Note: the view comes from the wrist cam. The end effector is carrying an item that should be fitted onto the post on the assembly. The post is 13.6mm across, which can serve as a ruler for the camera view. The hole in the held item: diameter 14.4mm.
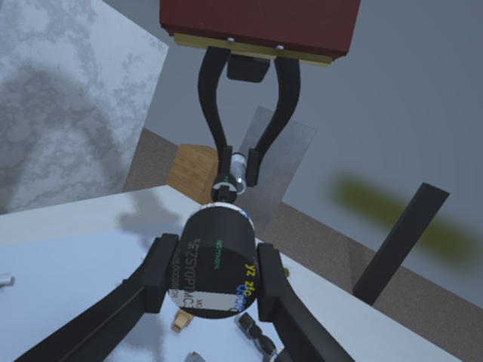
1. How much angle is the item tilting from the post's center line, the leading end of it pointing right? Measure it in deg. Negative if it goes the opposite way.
0
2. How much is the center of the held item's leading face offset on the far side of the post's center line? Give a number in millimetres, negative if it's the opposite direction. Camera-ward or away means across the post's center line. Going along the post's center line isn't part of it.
-2
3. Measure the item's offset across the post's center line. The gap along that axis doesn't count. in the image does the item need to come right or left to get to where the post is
right
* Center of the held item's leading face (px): (225, 183)
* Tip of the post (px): (237, 187)
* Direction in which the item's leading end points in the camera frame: [-0.02, -0.37, 0.93]
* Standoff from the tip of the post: 0 mm
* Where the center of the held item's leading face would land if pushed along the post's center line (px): (225, 183)
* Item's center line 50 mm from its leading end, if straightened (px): (221, 217)
